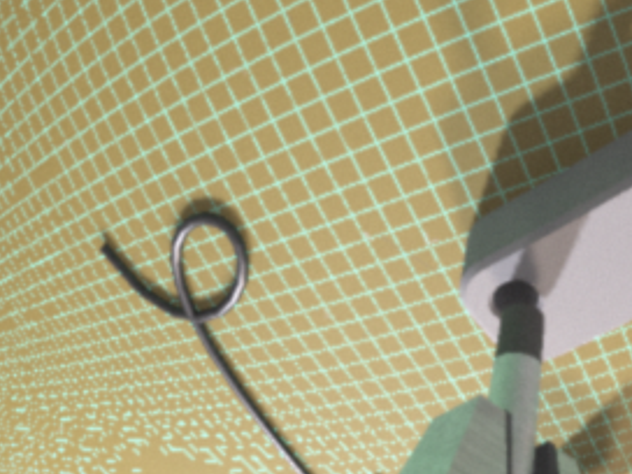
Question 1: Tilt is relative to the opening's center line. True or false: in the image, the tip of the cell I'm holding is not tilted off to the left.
True
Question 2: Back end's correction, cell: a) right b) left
a
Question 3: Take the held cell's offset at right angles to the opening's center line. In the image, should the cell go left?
Yes
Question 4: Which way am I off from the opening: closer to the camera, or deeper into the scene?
Deeper into the scene.
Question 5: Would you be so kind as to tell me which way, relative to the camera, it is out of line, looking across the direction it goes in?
Away from the camera
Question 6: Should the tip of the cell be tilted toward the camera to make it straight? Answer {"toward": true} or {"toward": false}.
{"toward": false}
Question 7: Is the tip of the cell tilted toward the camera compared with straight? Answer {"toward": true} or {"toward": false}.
{"toward": true}
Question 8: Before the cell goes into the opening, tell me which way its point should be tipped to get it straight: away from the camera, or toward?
Away
